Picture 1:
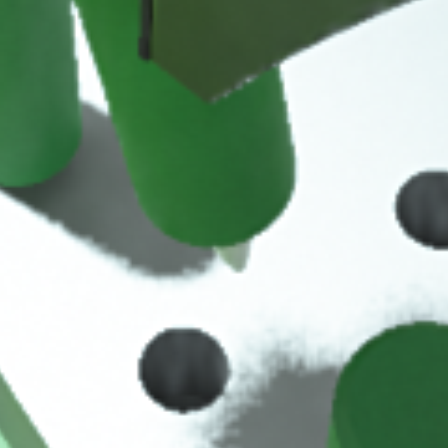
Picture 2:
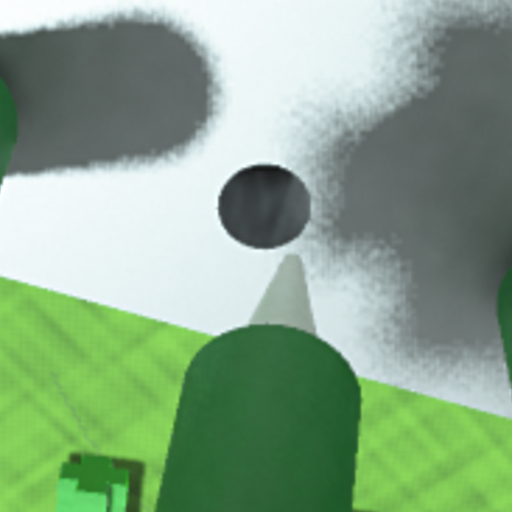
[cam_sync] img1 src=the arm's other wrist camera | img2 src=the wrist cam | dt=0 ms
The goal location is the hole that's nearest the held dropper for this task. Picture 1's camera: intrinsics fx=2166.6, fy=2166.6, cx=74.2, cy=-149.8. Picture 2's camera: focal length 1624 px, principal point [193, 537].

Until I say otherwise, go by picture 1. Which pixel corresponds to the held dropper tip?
[238, 264]

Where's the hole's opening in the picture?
[183, 369]

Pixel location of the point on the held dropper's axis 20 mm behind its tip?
[213, 163]

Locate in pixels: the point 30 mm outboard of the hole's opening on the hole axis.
[182, 230]

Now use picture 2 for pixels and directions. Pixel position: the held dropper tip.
[292, 261]

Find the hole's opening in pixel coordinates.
[264, 207]

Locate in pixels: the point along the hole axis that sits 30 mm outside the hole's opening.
[257, 375]

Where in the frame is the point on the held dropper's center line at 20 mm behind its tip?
[269, 410]

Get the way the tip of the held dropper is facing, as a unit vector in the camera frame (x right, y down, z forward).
[0.13, -0.67, 0.73]

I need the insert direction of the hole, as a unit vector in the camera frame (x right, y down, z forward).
[0.05, -0.60, 0.80]

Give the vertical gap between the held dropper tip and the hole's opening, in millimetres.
19.4

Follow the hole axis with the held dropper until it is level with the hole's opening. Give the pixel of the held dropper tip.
[293, 162]

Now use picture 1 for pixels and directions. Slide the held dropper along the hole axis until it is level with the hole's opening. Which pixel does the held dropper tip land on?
[234, 351]

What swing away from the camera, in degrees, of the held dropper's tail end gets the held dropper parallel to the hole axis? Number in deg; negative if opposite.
1.5

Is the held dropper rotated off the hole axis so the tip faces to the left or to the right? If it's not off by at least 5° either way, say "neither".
right

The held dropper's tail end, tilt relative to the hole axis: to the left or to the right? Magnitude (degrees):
6.8° left

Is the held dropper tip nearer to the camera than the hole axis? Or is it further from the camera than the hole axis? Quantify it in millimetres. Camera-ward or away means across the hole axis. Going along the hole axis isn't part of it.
2.0 mm further

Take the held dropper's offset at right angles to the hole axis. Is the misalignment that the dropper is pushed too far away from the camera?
Yes

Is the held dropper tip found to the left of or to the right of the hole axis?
right

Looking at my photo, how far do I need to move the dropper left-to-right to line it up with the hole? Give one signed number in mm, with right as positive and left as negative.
-4.8 mm
